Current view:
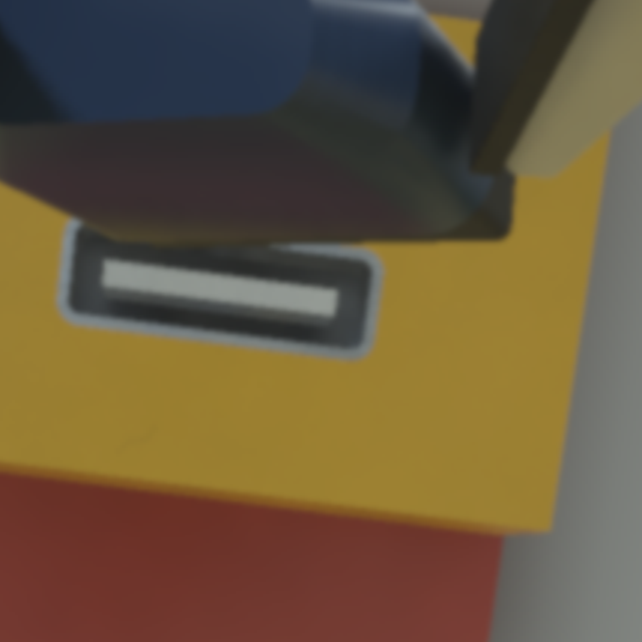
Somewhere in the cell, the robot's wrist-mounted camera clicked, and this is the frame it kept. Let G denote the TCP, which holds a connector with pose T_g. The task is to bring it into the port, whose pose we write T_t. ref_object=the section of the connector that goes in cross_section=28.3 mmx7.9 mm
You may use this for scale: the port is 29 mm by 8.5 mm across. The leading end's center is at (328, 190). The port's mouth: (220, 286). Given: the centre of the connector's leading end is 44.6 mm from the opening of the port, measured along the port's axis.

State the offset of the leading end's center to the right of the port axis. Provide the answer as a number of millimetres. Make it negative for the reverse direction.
7.0
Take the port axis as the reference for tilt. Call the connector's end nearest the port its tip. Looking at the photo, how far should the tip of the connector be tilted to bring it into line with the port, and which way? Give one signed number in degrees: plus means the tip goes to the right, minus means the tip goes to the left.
-24°
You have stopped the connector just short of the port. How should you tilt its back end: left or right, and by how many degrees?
Right, 24°
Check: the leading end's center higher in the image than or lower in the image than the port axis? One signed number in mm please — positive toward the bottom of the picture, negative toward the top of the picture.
-0.9
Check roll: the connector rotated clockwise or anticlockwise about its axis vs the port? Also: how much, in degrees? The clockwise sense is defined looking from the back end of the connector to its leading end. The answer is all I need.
Anticlockwise, 4°
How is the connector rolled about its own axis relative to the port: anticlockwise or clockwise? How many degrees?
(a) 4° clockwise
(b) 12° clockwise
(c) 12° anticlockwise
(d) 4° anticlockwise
d
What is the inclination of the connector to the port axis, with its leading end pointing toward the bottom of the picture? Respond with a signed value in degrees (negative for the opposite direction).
4
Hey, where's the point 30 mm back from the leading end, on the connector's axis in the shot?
(161, 68)
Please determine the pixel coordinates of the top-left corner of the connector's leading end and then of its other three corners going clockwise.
(156, 142), (521, 126), (512, 241), (150, 249)
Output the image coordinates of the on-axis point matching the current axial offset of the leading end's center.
(233, 203)
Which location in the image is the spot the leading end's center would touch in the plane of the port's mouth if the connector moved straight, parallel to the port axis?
(292, 277)
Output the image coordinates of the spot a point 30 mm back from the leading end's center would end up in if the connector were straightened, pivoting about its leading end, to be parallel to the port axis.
(368, 93)
